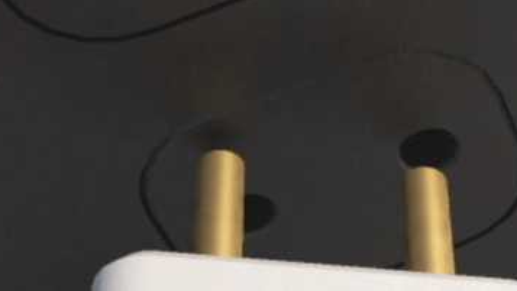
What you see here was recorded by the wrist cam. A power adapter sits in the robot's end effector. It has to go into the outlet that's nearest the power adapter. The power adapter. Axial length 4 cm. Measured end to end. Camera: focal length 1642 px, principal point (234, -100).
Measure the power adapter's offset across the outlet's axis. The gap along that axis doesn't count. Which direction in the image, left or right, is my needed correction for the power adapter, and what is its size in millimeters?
Right, 1.1 mm
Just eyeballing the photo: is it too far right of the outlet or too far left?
It's too far left.
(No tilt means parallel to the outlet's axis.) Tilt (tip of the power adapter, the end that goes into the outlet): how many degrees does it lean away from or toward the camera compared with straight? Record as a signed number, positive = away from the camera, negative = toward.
-2.1°
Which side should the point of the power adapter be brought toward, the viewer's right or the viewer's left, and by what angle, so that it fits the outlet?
The viewer's left, 7.2°
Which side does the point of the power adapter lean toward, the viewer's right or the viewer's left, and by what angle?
The viewer's right, 7.2°
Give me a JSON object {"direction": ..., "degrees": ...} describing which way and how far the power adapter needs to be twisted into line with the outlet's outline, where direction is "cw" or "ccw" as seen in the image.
{"direction": "ccw", "degrees": 27.6}
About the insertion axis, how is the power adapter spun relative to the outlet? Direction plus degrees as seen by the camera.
CW 27.6°
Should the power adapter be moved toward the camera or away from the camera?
away from the camera
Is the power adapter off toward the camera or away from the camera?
toward the camera
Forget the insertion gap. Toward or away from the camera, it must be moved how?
Away from the camera
